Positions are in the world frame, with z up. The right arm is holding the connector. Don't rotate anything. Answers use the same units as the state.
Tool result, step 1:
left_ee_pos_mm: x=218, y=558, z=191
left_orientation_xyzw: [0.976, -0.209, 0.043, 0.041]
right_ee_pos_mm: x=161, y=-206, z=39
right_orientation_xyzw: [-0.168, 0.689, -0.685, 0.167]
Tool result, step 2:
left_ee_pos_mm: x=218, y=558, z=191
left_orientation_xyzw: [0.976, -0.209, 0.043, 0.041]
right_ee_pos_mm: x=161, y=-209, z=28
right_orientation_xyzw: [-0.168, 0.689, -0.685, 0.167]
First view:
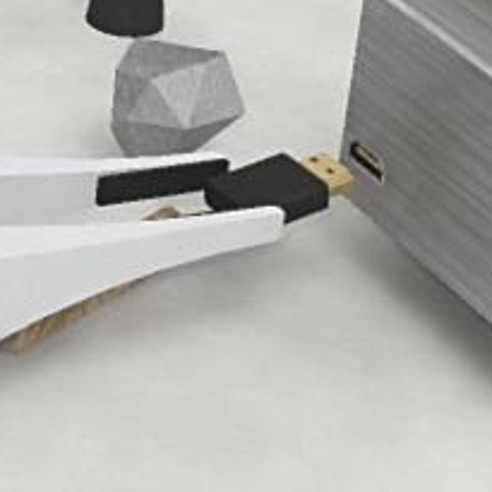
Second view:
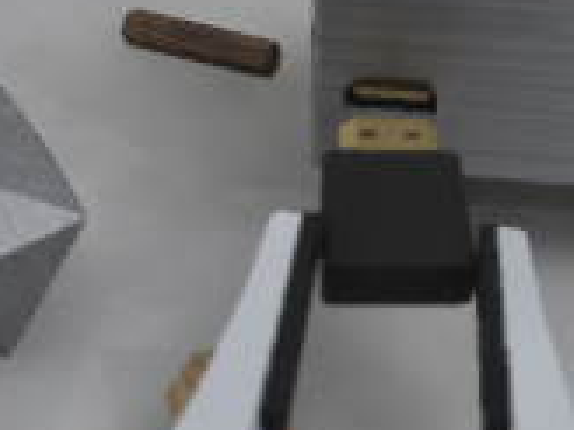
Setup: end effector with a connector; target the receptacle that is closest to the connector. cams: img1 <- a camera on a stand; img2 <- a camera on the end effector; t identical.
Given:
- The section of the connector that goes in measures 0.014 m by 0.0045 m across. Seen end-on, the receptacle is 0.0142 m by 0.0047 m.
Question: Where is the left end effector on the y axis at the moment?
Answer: 558 mm
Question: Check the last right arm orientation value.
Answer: [-0.168, 0.689, -0.685, 0.167]
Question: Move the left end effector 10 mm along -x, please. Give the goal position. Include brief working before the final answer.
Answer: Now at x=218, y=558, z=191
Move by x=-10, y=0, z=0
x: 218 - 10 = 208
y: 558 + 0 = 558
z: 191 + 0 = 191
Answer: x=208, y=558, z=191
